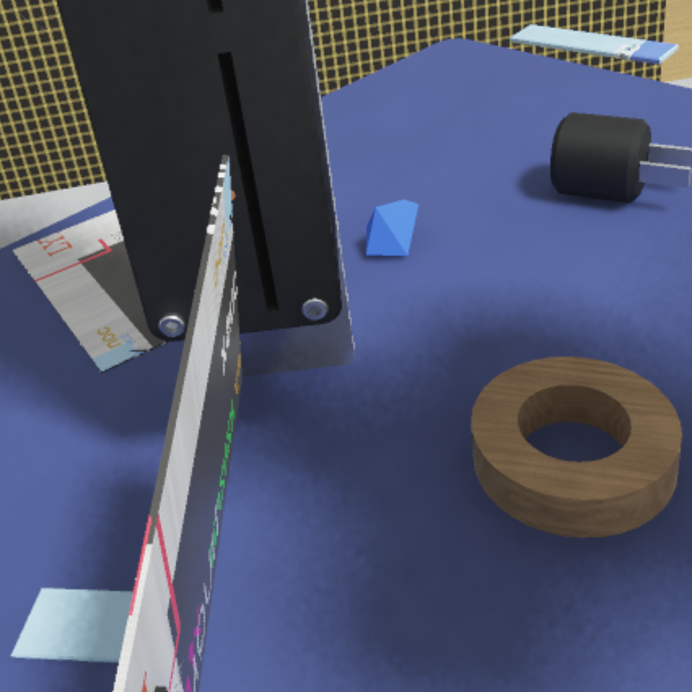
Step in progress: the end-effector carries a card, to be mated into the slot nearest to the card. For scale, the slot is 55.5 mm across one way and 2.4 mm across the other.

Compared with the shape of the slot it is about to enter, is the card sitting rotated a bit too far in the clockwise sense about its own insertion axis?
Yes
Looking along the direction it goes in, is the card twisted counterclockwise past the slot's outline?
No.
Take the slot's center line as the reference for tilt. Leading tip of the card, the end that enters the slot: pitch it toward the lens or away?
Away
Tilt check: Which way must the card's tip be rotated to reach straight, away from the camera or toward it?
The tip must be rotated 12° away from the camera.
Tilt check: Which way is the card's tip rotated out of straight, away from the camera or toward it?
The tip is rotated 12° toward the camera.
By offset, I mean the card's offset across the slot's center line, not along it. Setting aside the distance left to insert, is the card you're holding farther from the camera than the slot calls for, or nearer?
Farther
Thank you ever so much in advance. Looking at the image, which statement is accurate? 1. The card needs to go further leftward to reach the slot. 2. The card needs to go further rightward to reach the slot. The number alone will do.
2
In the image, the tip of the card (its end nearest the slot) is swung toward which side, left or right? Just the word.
right
